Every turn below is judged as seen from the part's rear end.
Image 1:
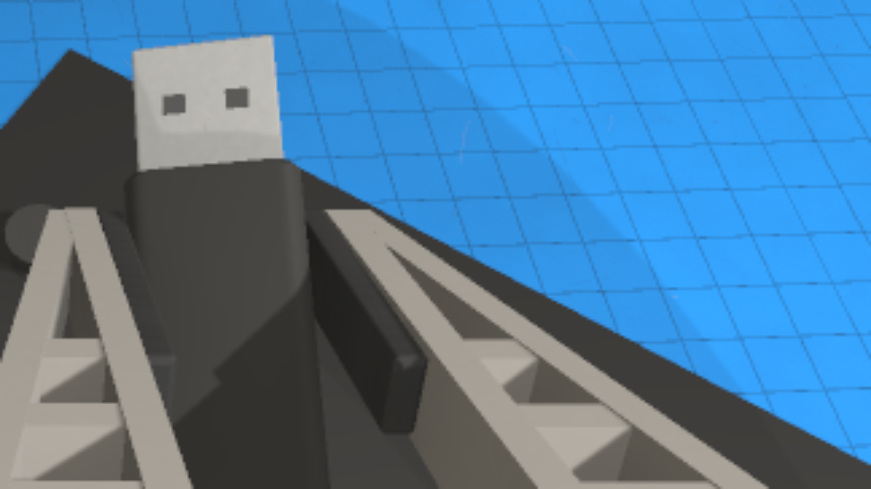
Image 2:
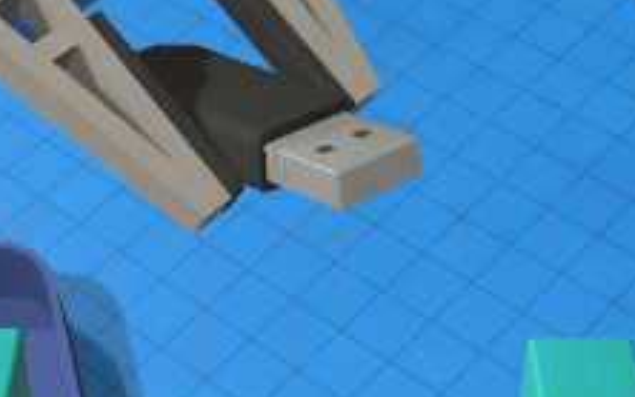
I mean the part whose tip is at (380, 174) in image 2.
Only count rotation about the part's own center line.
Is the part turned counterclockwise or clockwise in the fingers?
counterclockwise

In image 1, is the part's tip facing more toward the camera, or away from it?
away
